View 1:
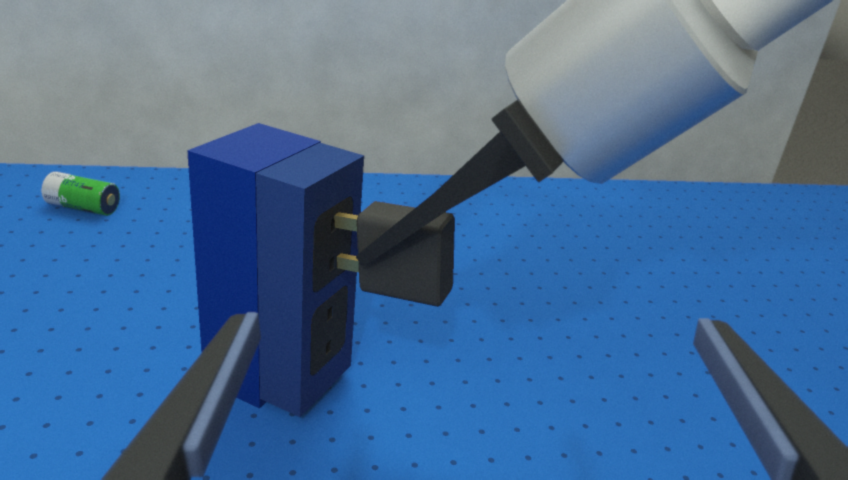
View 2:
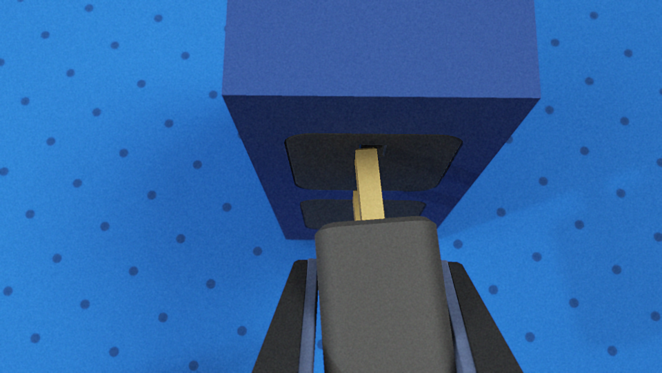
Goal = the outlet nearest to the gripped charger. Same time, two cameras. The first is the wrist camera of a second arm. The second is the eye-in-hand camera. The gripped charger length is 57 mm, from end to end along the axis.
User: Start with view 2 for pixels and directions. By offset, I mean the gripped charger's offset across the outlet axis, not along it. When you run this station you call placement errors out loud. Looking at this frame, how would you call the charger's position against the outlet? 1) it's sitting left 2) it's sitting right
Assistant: 1

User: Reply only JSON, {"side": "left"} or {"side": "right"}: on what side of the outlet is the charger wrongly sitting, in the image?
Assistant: {"side": "left"}

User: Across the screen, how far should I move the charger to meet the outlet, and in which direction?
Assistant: 1.3 mm to the right

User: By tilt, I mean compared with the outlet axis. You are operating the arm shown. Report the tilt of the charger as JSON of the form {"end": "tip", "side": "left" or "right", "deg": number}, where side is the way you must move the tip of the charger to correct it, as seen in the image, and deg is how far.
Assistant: {"end": "tip", "side": "right", "deg": 5}

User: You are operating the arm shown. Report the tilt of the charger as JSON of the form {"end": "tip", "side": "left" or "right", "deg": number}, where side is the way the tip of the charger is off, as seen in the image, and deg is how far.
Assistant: {"end": "tip", "side": "left", "deg": 5}

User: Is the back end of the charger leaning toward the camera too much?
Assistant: Yes

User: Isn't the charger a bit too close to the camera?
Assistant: Yes
